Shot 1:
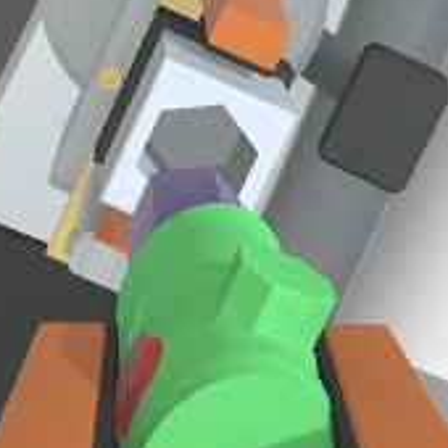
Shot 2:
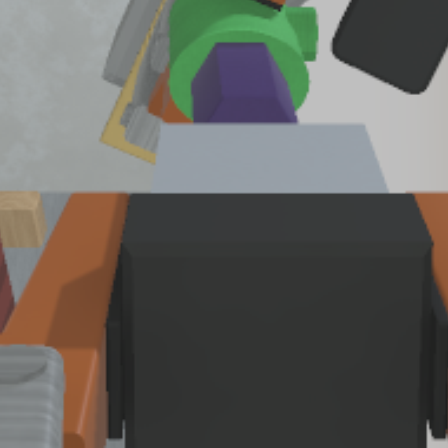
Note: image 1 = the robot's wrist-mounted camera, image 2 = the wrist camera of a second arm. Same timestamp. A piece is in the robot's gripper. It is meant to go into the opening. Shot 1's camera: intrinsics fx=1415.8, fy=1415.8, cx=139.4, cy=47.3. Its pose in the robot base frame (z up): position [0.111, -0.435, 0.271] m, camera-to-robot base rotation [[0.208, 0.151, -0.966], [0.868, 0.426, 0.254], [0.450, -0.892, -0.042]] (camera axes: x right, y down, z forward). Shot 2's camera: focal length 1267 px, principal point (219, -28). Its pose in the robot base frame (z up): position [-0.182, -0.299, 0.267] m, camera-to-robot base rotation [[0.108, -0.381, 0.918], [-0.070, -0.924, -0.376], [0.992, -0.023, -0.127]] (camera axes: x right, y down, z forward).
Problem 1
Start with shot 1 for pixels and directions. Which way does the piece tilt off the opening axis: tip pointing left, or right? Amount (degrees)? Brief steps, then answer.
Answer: Tip at (187, 218)
50 mm back along its center line: (222, 437)
If it were straight, that would be at (198, 402)
The difference has a component of 24.0 px right
At about 12.59 px/mm, that's 24.0 / 12.59 = 1.9 mm
Its rear end leans asin(1.9 / 50) = 2° that way, so its tip points left
Answer: left, 2 deg
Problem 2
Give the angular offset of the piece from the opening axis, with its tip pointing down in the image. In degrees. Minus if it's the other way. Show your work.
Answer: Tip at (187, 218)
50 mm back along its center line: (222, 437)
If it were straight, that would be at (198, 402)
The difference has a component of 35.2 px down in the image
At about 11.82 px/mm, that's 35.2 / 11.82 = 3.0 mm
Its rear end leans asin(3.0 / 50) = 3° that way, so its tip points up in the image
Answer: -3
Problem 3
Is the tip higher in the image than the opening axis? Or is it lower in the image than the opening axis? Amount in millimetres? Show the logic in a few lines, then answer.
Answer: Tip at (187, 218), opening at (197, 159)
Gap along the axis ≈ 26.6 mm
Pushed straight in, it lands at (184, 160)
Its miss has a component of 0.8 px down in the image
Scale that way ≈ 7.33 px/mm
Offset = 0.8 / 7.33 = 0.1 mm
Answer: lower, 0.1 mm
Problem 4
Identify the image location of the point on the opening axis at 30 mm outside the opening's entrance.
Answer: (203, 226)
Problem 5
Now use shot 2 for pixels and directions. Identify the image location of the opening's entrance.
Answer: (261, 208)
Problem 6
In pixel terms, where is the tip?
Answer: (248, 141)
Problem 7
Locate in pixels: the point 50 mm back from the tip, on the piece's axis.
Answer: (230, 27)
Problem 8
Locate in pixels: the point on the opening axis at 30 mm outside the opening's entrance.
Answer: (254, 121)
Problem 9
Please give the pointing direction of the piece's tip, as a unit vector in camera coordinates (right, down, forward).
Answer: [0.04, 0.25, -0.97]
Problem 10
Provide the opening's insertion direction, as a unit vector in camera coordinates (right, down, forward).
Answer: [0.00, 0.19, -0.98]
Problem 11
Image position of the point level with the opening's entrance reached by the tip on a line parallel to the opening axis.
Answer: (254, 221)
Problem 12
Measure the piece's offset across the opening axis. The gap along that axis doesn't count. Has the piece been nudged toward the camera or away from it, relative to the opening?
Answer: Away from it
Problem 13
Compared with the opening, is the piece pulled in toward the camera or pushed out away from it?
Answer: Pushed out
